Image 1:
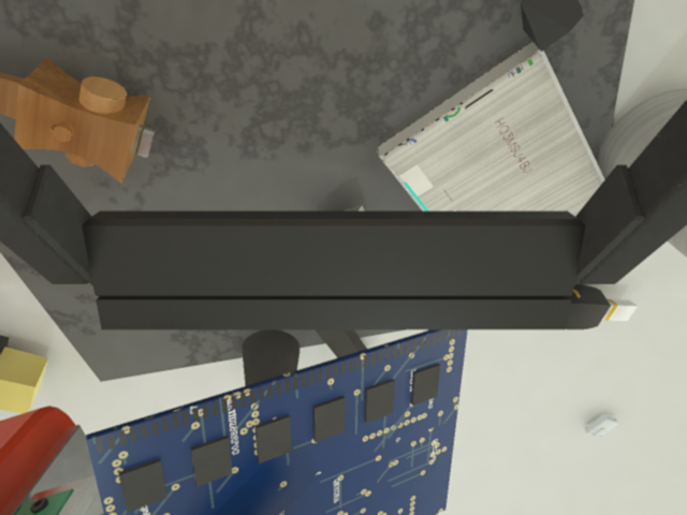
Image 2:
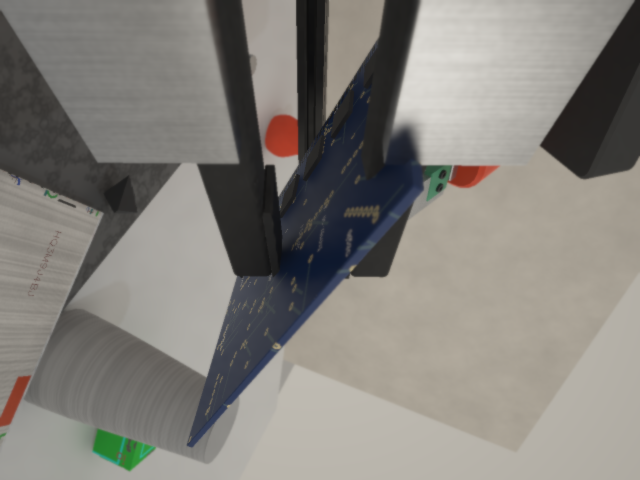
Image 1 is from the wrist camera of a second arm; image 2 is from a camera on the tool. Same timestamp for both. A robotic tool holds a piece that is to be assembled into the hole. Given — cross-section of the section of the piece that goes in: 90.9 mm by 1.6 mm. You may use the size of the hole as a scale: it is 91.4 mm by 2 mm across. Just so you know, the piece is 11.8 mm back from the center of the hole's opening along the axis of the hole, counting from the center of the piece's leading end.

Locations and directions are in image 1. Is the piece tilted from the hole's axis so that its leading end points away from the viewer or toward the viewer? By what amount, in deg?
toward, 1.5°

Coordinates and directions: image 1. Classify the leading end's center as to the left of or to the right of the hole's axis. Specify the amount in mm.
left, 5.7 mm

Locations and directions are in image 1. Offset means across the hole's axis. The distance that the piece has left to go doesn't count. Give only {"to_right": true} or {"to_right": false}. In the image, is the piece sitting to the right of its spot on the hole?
{"to_right": false}

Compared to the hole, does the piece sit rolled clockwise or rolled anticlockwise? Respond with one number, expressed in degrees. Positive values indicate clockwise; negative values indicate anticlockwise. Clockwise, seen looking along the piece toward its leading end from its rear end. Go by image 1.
+27.5

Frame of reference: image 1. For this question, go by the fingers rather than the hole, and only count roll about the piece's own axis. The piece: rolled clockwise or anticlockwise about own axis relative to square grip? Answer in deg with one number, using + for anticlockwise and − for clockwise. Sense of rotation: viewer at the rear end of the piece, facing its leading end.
-27.5
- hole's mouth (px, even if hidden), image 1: [333, 321]
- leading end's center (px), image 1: [308, 368]
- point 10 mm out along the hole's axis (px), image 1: [333, 360]
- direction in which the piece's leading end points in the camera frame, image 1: [0.00, -0.92, -0.40]
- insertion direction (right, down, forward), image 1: [0.00, -0.93, -0.37]
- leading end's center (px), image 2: [307, 154]
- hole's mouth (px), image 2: [309, 149]
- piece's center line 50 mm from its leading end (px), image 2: [281, 286]
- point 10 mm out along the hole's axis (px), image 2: [307, 167]
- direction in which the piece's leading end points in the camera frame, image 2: [0.11, -0.67, 0.74]
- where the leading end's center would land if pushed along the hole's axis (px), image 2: [311, 133]
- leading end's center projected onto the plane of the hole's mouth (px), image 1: [307, 322]
